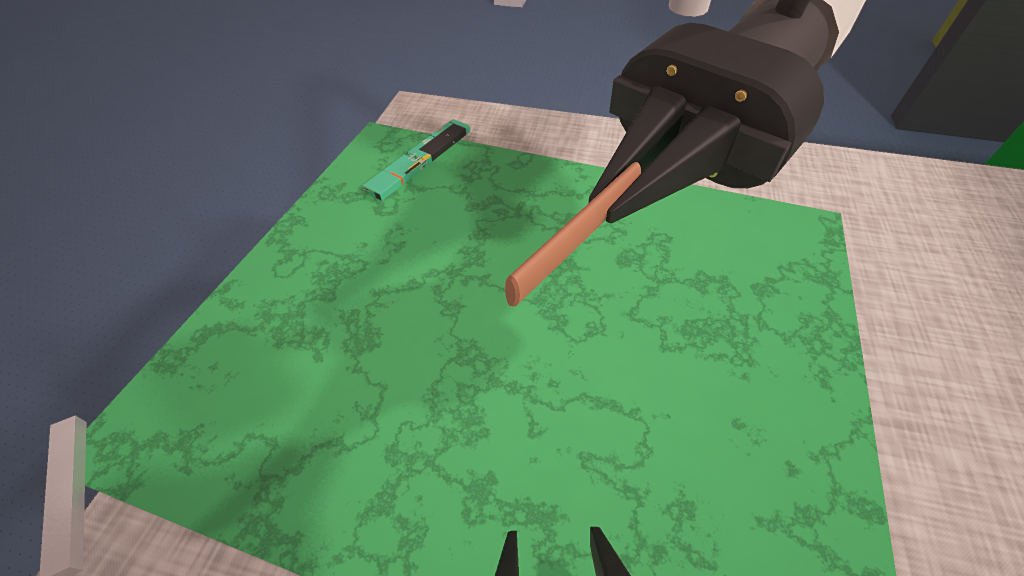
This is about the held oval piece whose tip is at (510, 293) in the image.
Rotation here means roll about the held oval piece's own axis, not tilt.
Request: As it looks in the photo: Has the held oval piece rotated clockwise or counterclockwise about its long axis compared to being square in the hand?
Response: Clockwise
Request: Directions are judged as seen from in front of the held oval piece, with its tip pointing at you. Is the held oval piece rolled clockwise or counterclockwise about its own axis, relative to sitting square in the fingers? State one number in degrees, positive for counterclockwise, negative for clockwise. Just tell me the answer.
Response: -6
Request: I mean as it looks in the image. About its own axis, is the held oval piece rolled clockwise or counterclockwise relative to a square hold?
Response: Clockwise
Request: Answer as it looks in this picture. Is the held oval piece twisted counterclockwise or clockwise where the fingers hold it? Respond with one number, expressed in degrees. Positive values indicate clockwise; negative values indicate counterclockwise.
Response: 6
